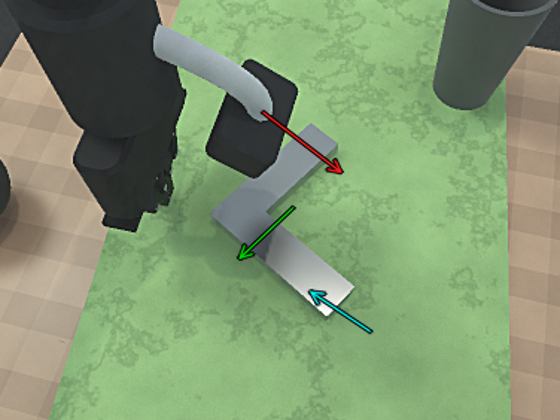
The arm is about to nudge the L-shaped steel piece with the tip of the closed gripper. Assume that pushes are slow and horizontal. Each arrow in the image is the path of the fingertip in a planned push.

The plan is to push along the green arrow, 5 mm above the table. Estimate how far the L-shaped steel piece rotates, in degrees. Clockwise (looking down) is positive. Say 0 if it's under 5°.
0
